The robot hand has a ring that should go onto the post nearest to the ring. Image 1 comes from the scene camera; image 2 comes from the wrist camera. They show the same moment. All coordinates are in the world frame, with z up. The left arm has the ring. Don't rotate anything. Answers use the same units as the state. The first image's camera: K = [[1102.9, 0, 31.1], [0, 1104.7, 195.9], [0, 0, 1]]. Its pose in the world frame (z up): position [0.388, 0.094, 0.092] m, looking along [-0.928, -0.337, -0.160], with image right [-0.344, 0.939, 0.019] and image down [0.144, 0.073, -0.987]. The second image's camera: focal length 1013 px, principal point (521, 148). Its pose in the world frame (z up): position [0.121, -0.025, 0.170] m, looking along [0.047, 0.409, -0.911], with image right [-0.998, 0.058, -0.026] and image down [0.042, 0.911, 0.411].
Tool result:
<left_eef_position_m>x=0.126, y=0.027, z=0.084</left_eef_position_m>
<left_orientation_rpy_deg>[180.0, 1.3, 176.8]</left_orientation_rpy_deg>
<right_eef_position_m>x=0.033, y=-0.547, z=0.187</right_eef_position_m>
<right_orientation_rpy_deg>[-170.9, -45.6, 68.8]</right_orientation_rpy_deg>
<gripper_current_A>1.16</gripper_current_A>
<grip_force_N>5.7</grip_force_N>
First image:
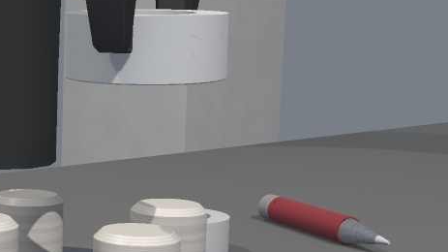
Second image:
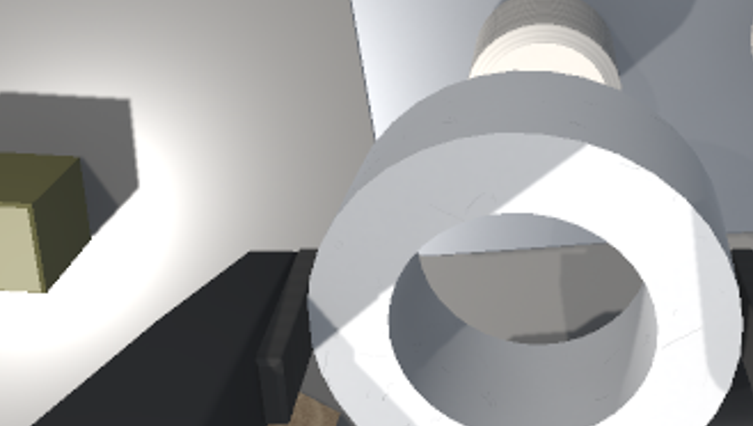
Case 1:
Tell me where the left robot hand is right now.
x=0.126, y=0.027, z=0.084
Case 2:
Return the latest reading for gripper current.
1.16 A
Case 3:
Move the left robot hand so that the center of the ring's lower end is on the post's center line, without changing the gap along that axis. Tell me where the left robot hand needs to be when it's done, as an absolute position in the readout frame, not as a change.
x=0.125, y=0.026, z=0.084
